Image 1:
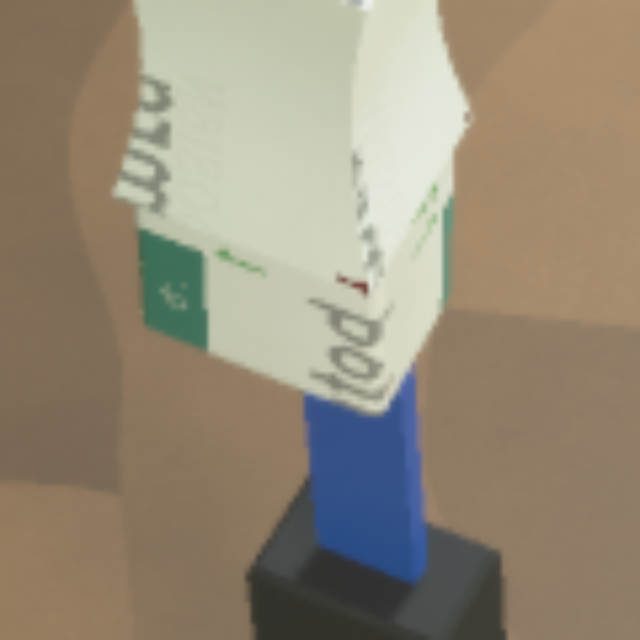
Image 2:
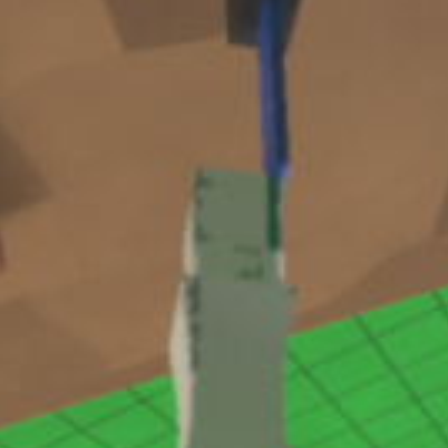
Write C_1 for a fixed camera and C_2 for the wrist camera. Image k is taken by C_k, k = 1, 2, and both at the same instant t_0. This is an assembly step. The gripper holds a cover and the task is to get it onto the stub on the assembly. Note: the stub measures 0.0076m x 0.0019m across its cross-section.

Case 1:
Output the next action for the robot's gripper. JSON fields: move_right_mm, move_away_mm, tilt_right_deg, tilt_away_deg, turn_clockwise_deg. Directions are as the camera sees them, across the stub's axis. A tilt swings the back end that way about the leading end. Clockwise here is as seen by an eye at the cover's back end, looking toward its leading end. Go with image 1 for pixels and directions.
{"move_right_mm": 3.5, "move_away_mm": 5.8, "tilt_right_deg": -2, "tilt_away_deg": 3, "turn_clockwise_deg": 2}
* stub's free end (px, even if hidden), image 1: x=349, y=281
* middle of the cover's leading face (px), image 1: x=296, y=307
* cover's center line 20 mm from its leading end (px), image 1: x=292, y=126
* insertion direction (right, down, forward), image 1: [0.11, 0.55, 0.83]
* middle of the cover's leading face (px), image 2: x=230, y=212
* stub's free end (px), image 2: x=277, y=185
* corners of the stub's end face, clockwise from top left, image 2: x=279, y=167, x=286, y=168, x=275, y=203, x=268, y=202
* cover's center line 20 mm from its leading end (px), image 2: x=230, y=341
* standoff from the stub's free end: 0.6 cm
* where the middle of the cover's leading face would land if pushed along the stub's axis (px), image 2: x=229, y=180
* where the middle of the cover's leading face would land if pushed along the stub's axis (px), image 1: x=301, y=358
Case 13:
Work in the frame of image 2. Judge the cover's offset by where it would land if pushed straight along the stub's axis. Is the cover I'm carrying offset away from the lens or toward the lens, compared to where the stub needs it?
It's offset toward the lens.
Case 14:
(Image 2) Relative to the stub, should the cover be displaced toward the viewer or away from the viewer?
Away from the viewer
